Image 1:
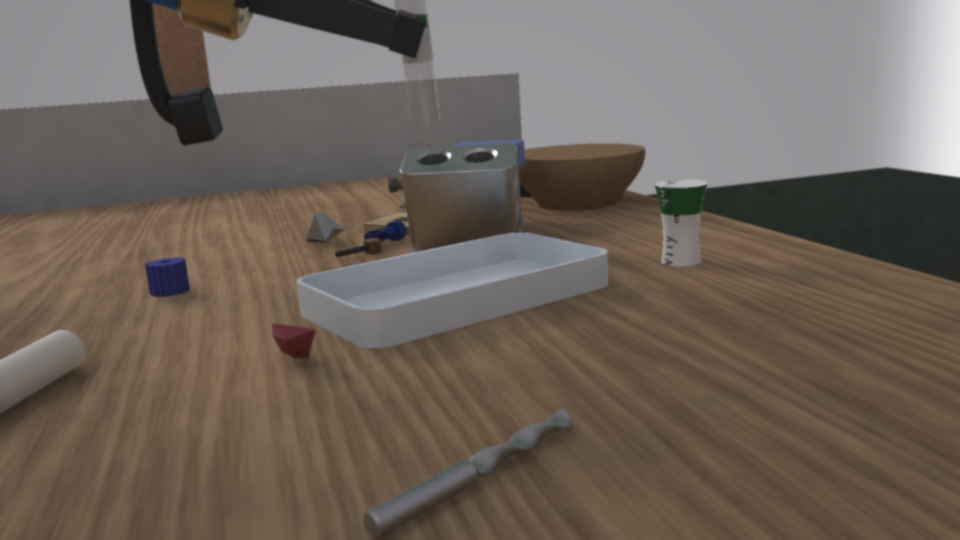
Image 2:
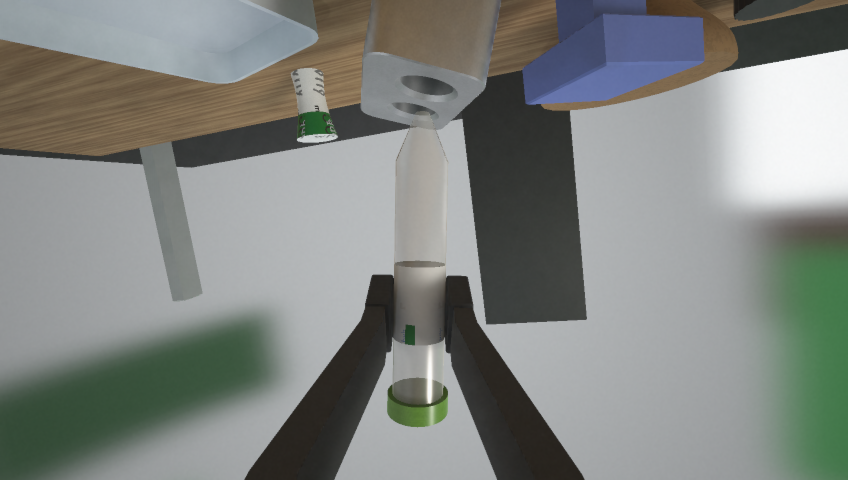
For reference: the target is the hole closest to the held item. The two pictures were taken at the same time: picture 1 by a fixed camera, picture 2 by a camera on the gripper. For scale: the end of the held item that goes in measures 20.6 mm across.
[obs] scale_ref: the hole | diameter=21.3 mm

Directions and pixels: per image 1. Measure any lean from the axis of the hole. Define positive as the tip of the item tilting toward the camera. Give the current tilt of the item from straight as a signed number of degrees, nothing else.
9.1
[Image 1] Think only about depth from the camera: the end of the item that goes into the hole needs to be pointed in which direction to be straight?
Away from the camera
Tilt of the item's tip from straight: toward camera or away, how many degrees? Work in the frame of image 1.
Toward, 9.1°
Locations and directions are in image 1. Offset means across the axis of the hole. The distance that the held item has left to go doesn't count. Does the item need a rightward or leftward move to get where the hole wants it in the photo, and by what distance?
Rightward, 2.0 mm
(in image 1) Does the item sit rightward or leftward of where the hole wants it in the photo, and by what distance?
Leftward, 2.0 mm
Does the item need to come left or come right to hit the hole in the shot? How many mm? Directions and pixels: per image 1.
Right, 2.0 mm
